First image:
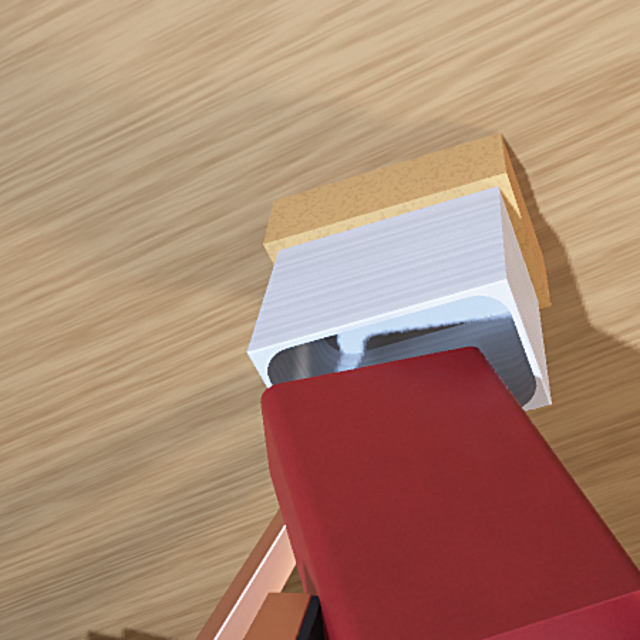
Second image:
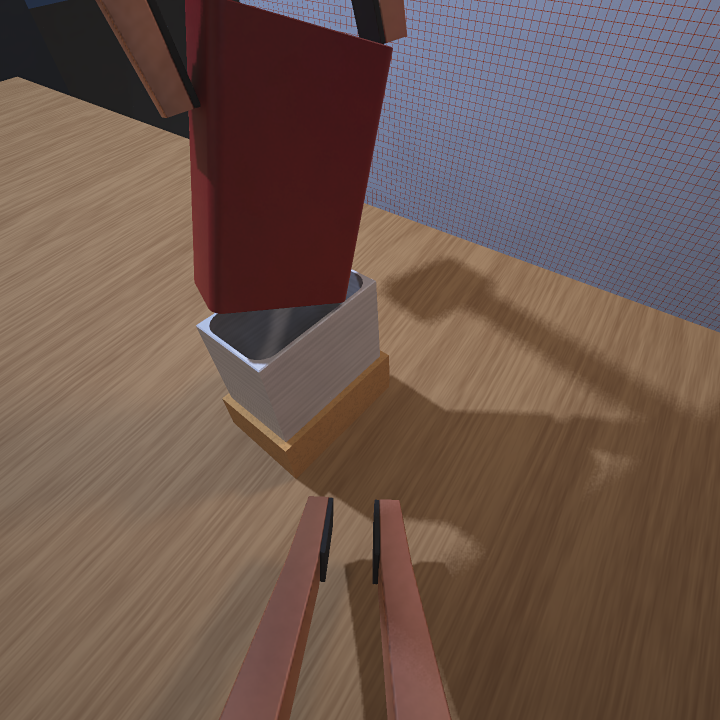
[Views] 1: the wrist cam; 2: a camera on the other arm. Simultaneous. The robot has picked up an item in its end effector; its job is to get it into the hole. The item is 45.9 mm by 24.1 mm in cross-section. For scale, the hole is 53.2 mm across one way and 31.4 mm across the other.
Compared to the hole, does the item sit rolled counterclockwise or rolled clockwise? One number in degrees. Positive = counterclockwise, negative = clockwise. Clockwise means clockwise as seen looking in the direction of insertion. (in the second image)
-19
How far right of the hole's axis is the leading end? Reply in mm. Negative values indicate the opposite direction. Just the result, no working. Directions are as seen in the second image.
-4
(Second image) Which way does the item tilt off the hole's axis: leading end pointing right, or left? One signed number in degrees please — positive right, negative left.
-18
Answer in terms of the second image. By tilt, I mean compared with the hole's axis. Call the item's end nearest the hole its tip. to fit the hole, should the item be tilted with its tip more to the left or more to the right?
right
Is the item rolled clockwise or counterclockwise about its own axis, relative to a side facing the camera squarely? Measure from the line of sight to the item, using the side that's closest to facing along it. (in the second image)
counterclockwise
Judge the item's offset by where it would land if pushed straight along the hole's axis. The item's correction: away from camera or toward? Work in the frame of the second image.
Away from the camera.
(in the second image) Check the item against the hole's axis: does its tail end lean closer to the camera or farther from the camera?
farther
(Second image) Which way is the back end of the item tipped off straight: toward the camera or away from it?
The back end is tipped away from the camera.
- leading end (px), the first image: (378, 413)
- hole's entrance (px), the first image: (403, 380)
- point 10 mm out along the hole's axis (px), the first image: (401, 410)
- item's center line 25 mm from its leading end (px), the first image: (415, 488)
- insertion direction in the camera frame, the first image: [-0.06, -0.55, 0.83]
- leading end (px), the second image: (272, 290)
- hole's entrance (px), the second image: (288, 301)
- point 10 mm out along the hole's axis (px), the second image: (283, 279)
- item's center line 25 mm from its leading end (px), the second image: (278, 216)
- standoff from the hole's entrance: 8 mm
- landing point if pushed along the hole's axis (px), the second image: (278, 309)
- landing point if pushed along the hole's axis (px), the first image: (381, 387)
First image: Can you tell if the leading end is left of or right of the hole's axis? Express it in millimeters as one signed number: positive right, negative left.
-5
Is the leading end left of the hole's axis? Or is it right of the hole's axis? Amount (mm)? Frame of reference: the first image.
5 mm left
